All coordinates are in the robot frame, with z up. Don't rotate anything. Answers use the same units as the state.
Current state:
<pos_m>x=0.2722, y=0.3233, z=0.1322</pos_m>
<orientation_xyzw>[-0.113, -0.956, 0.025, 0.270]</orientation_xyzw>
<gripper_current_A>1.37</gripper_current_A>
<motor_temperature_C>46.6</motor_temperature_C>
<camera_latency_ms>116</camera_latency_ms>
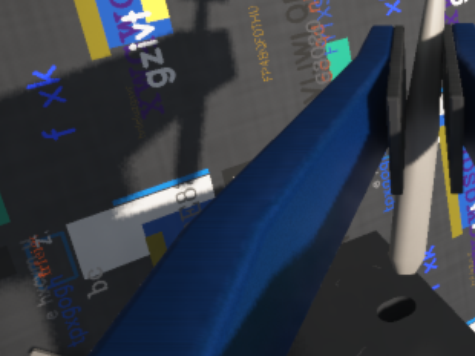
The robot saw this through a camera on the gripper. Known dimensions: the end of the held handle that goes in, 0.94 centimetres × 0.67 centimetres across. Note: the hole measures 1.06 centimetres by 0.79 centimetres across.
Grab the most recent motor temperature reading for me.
46.6 C
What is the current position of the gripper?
x=0.2722, y=0.3233, z=0.1322
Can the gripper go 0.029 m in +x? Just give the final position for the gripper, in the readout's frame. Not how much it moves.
x=0.3012, y=0.3233, z=0.1322
